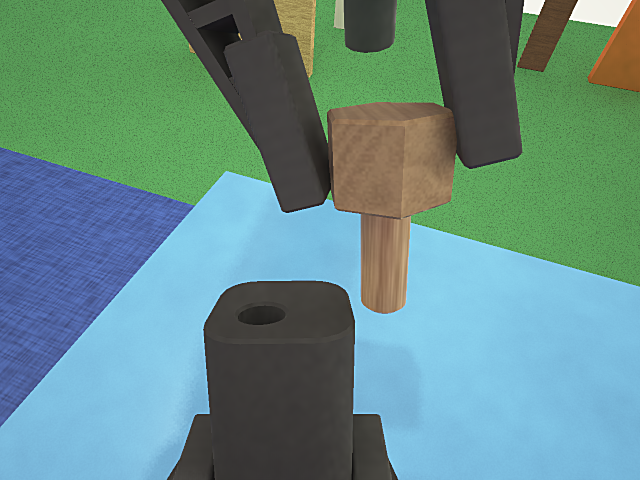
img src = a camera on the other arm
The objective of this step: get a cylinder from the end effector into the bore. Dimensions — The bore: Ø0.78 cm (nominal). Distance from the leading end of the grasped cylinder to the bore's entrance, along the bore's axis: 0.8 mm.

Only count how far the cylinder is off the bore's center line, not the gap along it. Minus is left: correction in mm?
-20 mm
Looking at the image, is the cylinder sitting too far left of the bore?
No
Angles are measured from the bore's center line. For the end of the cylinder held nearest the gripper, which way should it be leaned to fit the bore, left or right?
right
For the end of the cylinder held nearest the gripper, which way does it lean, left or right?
left
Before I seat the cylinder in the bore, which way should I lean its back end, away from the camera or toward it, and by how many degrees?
Away from the camera, by 12 degrees.
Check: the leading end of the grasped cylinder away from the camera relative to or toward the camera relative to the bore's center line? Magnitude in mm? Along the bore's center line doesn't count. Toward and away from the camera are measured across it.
2 mm away
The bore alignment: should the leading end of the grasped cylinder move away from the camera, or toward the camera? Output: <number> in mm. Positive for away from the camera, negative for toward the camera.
-2
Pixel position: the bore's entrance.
(261, 312)
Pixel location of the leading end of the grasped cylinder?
(383, 303)
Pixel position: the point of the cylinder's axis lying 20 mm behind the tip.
(386, 191)
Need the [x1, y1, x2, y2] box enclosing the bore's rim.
[237, 302, 285, 323]
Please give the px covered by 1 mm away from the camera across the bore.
2.8
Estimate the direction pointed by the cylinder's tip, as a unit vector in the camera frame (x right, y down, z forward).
[0.05, 0.90, 0.43]
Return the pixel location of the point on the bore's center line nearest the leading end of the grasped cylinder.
(261, 308)
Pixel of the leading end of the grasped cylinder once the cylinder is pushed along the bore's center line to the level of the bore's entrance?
(382, 307)
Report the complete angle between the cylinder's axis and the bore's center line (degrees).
13
